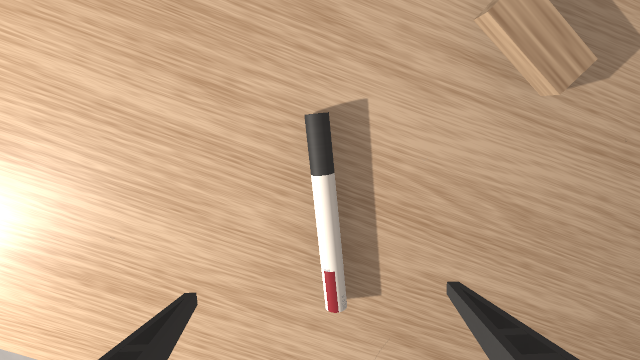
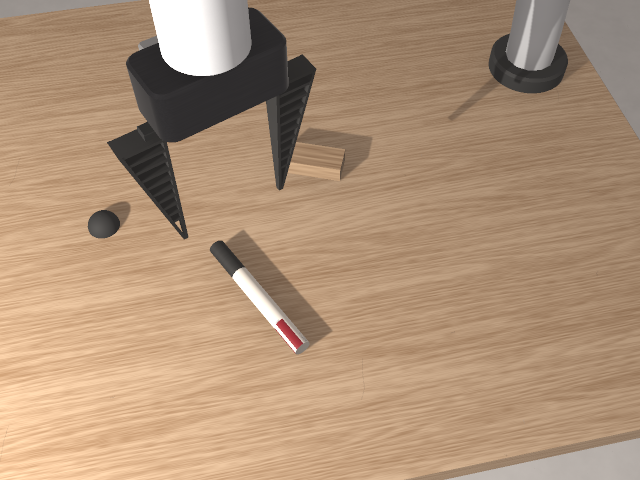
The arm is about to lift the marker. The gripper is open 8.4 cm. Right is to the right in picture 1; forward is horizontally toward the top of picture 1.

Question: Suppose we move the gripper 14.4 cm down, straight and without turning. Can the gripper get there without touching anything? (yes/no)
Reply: no

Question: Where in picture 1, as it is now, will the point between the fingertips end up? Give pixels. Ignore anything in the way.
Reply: (318, 192)

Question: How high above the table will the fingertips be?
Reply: -1.5 cm
